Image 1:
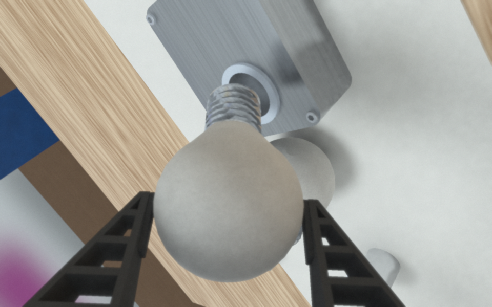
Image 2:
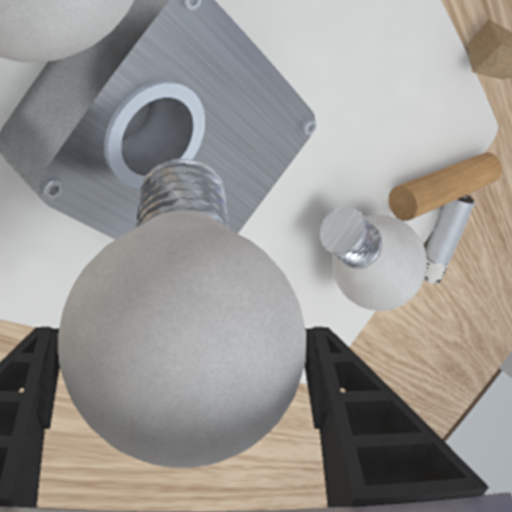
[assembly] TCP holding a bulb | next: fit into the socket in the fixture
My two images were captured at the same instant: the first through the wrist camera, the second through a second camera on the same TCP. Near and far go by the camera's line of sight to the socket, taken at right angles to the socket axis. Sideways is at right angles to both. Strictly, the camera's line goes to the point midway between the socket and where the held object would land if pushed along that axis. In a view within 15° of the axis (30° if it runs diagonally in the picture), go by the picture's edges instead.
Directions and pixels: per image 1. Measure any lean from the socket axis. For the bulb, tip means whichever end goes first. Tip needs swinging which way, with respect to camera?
Toward the camera.
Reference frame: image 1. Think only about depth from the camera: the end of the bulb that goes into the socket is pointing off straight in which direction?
Away from the camera
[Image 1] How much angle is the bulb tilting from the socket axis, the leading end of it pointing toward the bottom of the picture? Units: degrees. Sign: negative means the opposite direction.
-28.1
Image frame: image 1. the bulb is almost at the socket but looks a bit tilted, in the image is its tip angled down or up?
its tip is angled up.
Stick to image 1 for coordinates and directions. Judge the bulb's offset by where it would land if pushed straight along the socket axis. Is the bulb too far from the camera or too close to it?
Too close to the camera, by 10.1 mm.
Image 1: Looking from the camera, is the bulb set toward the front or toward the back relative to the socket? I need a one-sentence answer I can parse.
It is set toward the front.
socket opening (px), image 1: [248, 95]
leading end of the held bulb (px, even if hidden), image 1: [234, 103]
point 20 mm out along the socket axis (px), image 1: [225, 116]
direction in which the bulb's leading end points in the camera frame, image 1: [0.02, -0.74, 0.68]
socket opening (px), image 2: [158, 137]
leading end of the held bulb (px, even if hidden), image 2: [182, 193]
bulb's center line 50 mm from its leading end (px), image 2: [182, 316]
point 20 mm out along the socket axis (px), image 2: [196, 164]
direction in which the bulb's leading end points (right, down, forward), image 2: [0.00, -0.69, 0.72]
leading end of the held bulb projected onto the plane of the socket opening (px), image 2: [148, 167]
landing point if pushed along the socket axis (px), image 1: [256, 84]
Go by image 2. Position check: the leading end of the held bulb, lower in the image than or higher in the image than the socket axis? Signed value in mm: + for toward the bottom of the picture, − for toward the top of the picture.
+9.3
